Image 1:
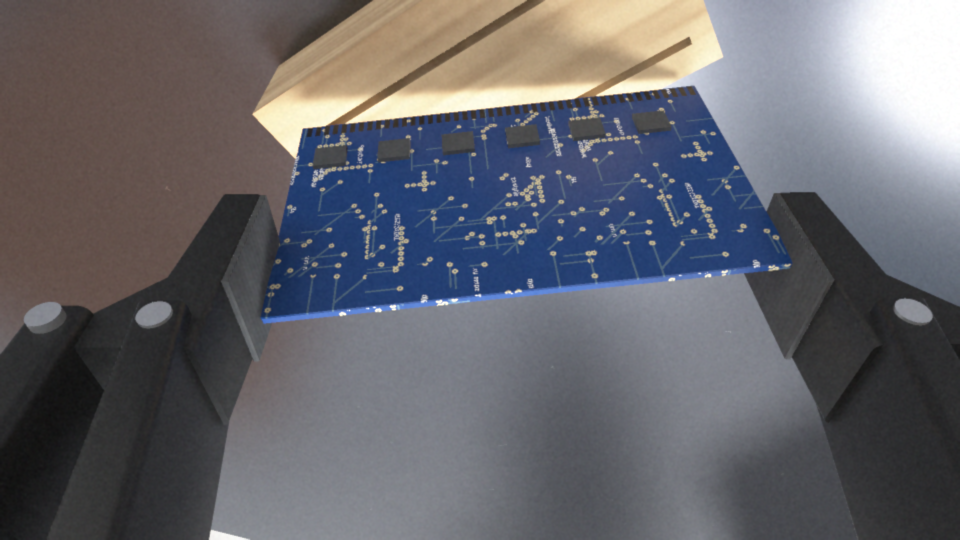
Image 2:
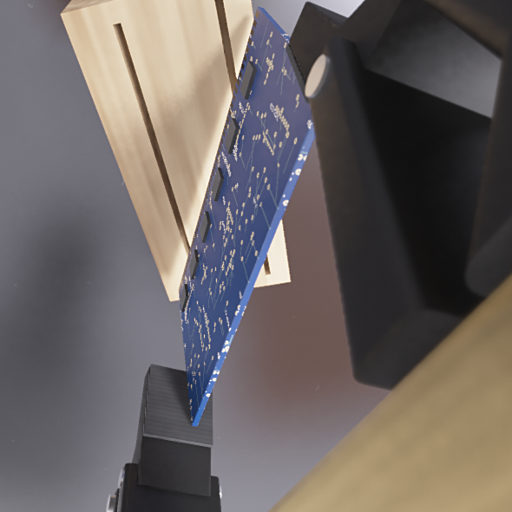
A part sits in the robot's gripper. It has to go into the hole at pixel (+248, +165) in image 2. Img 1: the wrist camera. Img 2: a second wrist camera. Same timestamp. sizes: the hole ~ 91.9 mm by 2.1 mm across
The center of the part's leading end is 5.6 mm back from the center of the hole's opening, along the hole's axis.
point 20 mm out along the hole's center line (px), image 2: [253, 200]
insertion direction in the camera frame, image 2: [-0.01, -0.68, 0.73]
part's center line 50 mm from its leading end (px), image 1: [522, 268]
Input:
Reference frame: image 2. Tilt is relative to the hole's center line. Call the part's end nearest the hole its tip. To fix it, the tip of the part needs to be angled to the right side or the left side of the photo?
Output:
It needs to be angled to the right side.
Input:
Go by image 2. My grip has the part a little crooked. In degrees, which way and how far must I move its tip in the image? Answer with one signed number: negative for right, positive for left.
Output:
-6°
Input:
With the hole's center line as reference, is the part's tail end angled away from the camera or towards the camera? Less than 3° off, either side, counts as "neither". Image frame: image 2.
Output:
neither
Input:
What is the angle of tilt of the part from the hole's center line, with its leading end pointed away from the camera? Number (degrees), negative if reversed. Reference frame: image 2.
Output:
1
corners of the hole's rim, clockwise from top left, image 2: [215, 7], [224, 5], [270, 270], [264, 271]
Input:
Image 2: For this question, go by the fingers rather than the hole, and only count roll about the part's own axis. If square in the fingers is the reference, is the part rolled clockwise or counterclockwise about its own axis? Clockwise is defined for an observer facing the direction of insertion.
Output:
counterclockwise
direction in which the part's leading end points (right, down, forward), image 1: [-0.07, -0.74, 0.67]
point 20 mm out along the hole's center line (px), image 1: [516, 181]
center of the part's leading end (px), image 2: [212, 176]
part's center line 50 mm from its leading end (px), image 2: [239, 285]
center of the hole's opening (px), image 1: [512, 135]
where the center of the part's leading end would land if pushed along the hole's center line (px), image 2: [212, 166]
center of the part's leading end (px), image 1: [497, 109]
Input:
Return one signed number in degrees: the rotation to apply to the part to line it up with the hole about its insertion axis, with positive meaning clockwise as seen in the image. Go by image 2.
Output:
-27
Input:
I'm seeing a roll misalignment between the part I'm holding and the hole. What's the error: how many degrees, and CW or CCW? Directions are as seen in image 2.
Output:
27° CW
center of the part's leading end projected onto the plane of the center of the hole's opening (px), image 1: [496, 98]
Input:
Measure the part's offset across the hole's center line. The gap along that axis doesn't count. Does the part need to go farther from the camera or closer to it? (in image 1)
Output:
Farther from the camera, by 10.6 mm.
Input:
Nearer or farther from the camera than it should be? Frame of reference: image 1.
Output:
nearer
